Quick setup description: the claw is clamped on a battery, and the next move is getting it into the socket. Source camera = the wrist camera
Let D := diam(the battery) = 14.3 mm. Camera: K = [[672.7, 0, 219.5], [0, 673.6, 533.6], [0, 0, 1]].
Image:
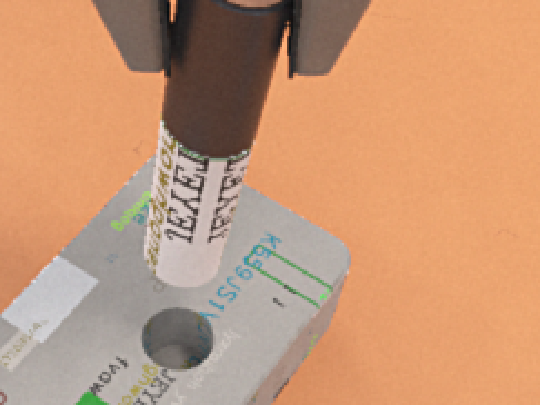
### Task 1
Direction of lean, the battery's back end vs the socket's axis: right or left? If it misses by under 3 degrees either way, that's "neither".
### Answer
right
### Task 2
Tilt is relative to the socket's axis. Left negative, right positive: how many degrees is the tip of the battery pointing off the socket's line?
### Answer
-8°
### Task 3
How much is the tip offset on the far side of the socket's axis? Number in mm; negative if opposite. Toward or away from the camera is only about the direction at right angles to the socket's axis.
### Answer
5.7
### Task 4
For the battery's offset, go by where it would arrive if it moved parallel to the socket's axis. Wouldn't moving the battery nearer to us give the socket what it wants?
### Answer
Yes
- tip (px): (182, 256)
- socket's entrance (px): (178, 338)
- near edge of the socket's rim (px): (178, 370)
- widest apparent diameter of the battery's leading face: 77 px
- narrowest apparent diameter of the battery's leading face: 61 px
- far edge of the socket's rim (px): (177, 307)
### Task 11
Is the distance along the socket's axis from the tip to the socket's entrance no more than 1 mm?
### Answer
no
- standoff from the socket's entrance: 18.0 mm
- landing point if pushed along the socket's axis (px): (182, 315)
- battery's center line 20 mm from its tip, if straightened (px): (181, 169)
